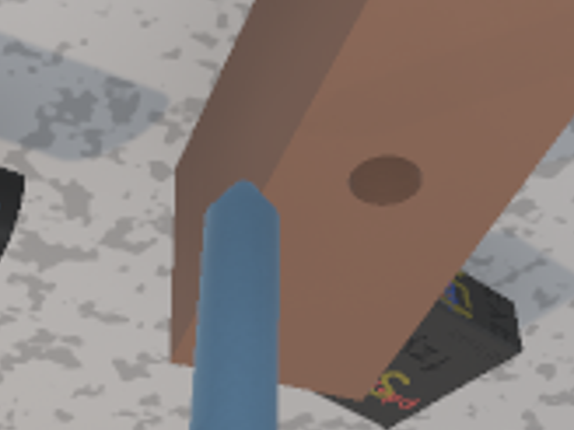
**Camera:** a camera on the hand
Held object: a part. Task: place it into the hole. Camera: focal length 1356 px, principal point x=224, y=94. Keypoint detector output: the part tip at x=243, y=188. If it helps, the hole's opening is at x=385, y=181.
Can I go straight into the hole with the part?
No. Swing the part's rear end 2.2 degrees right and 2.4 degrees away from the camera, pivoting on its leading end. Move the part 15.1 mm right and 6.8 mm away from the camera. Then slide it straight in.
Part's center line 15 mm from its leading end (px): x=238, y=300
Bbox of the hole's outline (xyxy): [348, 155, 422, 205]
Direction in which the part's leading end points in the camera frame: [0.04, -0.67, 0.74]
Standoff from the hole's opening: 5.8 mm
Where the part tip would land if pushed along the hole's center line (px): x=243, y=147
